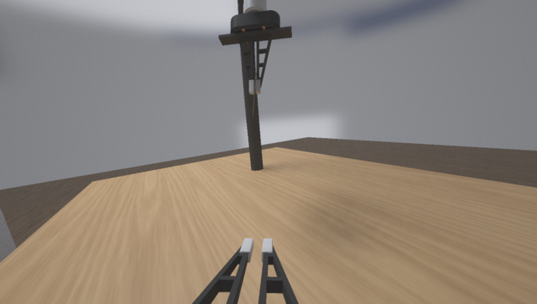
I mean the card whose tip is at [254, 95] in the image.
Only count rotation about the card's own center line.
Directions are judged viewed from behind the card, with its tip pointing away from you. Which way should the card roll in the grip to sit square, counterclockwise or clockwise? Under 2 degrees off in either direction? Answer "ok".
Clockwise
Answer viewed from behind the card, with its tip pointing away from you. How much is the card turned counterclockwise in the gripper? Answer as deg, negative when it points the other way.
11.4
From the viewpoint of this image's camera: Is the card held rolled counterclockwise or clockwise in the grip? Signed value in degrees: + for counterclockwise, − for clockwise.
-11.4
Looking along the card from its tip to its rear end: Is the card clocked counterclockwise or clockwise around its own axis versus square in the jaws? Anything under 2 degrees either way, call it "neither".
Clockwise
